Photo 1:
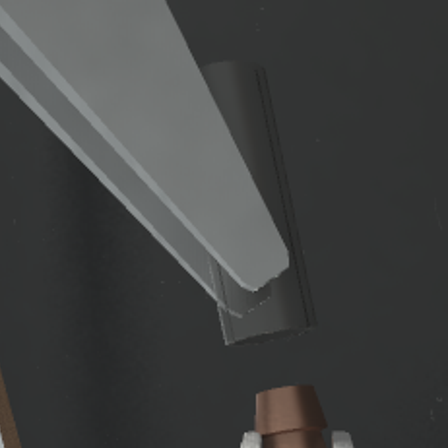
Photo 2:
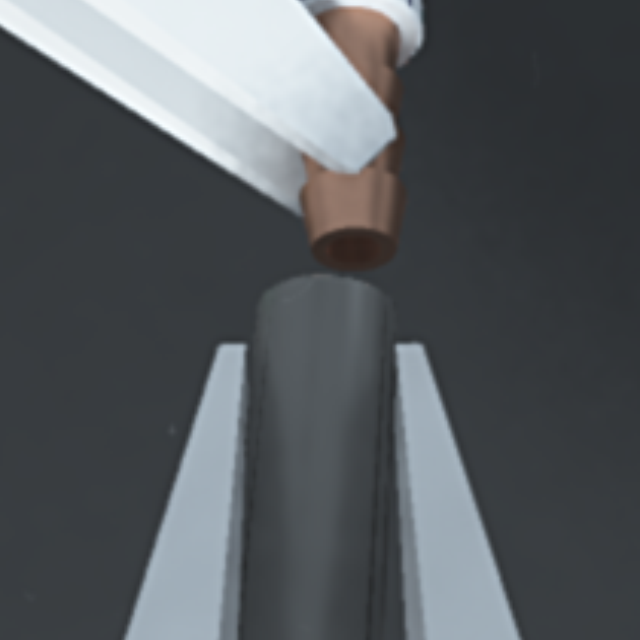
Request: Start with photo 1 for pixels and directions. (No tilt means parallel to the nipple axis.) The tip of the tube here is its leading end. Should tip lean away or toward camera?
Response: toward

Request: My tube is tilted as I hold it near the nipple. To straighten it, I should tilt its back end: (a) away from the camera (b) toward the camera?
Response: a

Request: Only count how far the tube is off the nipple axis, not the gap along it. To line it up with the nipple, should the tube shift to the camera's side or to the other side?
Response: the other side

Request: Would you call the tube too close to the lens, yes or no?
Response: Yes

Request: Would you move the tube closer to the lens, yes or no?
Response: No

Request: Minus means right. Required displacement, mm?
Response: -0.8 mm

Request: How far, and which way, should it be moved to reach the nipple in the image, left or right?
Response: 0.8 mm right

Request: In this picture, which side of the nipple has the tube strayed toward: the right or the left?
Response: It has strayed toward the left.

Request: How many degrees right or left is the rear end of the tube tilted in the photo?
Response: 3° left.

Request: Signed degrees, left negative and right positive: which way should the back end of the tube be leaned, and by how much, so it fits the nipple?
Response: +3°
